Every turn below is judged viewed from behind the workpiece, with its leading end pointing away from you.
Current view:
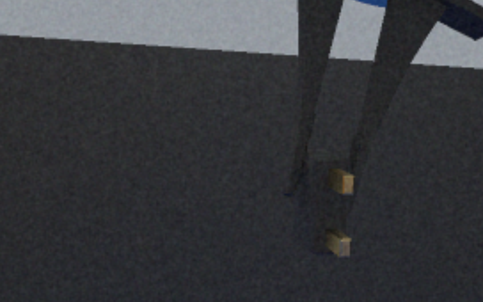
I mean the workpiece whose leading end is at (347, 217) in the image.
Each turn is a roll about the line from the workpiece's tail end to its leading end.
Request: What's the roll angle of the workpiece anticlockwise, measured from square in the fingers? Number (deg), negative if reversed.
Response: -19
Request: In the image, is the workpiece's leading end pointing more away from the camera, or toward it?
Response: Toward
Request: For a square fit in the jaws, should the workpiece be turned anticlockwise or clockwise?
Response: Anticlockwise
